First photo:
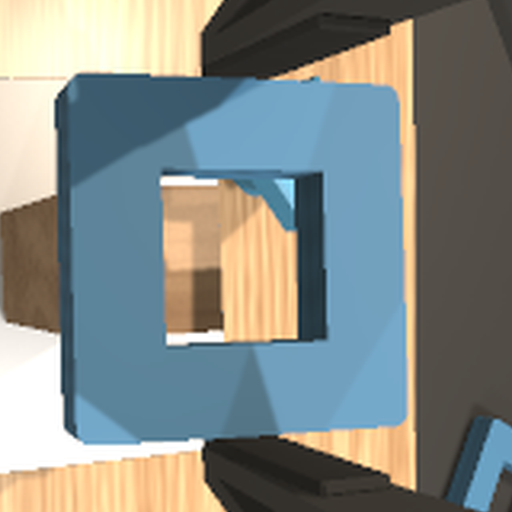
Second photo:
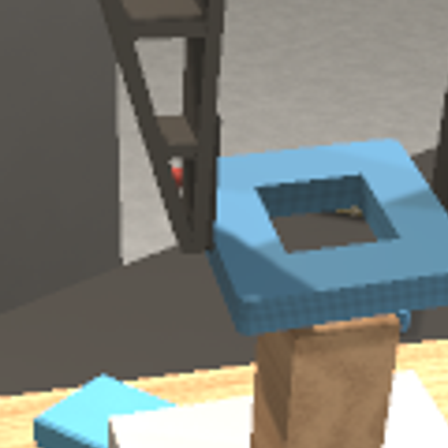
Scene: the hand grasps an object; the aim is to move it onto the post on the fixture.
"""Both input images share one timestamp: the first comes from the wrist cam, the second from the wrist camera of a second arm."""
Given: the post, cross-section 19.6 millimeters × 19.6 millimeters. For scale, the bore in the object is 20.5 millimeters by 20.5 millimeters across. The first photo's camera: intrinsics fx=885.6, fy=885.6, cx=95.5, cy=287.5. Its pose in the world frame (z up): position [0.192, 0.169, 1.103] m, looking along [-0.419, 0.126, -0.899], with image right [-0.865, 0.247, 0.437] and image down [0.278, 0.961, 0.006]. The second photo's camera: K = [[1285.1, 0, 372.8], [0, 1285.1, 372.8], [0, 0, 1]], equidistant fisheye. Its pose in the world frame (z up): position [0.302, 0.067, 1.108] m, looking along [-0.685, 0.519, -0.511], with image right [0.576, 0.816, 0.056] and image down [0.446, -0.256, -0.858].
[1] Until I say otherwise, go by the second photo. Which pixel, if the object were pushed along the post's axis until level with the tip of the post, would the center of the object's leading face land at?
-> (319, 279)
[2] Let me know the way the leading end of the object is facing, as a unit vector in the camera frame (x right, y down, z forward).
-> [-0.09, 0.74, 0.67]
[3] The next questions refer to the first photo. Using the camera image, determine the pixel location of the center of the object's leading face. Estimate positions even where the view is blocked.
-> (221, 260)
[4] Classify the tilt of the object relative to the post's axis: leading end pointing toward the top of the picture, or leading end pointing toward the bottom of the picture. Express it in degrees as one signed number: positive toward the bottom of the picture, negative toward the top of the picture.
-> 2
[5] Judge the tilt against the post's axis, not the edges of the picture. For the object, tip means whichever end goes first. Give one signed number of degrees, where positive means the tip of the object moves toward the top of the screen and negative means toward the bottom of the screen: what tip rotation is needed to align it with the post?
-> 2
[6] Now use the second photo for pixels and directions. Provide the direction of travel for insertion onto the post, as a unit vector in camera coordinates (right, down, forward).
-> [-0.11, 0.78, 0.61]
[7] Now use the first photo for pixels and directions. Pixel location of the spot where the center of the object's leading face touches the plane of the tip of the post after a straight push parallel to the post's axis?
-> (197, 261)
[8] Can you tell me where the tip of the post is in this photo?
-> (153, 260)
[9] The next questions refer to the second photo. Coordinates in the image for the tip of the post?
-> (329, 299)
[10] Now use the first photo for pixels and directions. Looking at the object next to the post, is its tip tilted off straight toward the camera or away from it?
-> Its tip is tilted off away from the camera.
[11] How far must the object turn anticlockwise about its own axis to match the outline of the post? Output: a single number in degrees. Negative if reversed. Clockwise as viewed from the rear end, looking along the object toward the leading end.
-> 2
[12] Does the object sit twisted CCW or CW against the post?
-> It sits twisted 2° CW.
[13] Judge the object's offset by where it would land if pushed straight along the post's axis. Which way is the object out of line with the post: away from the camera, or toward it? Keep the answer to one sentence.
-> It is out of line away from the camera.
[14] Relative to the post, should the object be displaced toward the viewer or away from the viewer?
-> Toward the viewer
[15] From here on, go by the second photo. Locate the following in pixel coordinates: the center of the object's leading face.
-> (323, 246)
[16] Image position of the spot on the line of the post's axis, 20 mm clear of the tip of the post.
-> (340, 202)
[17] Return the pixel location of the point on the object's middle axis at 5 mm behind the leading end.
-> (325, 223)
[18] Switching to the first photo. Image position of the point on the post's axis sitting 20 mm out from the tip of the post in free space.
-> (221, 257)
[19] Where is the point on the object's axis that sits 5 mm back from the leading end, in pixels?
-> (238, 257)
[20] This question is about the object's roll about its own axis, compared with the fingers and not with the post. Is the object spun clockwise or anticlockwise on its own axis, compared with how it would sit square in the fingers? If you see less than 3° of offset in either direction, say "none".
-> none
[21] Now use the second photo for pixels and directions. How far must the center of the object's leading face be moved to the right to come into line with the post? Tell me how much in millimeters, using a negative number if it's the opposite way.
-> 2.2
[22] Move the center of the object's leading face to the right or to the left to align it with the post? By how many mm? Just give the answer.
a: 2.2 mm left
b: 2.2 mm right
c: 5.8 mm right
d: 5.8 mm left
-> b
